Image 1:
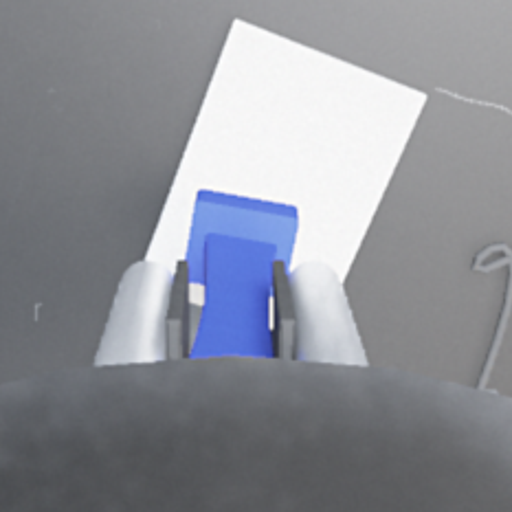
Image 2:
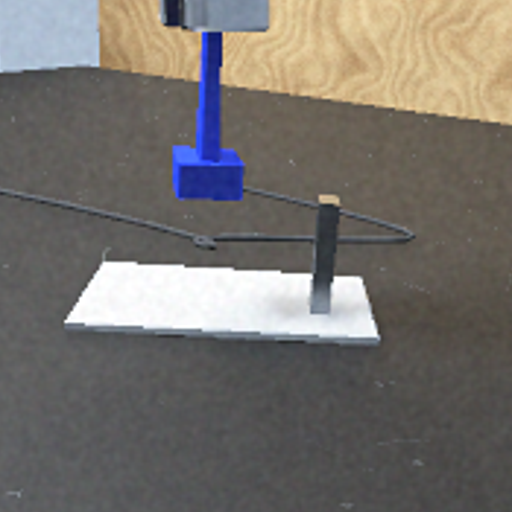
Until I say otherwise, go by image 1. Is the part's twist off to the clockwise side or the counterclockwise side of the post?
counterclockwise
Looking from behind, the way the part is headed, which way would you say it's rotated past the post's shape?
Counterclockwise.
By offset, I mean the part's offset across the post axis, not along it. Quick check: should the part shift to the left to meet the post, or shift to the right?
It should shift to the left.
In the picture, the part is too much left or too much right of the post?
Too much right
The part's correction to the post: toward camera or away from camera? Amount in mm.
Away from camera, 31 mm.
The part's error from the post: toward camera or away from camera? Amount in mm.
Toward camera, 31 mm.
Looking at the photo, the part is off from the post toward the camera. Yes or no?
Yes
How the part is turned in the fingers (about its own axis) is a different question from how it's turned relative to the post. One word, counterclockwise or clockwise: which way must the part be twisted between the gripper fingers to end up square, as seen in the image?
counterclockwise
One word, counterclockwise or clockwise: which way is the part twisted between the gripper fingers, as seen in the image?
clockwise
